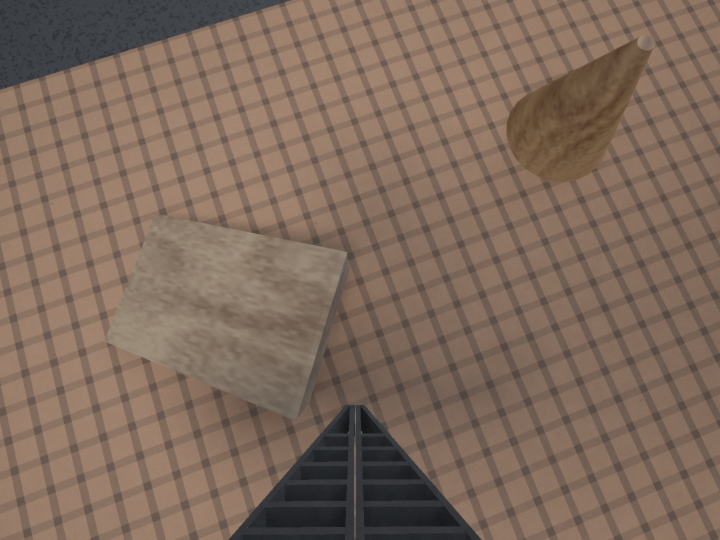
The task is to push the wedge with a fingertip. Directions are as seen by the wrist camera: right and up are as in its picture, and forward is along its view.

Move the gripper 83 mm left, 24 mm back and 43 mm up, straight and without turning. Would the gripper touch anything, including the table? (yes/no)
yes
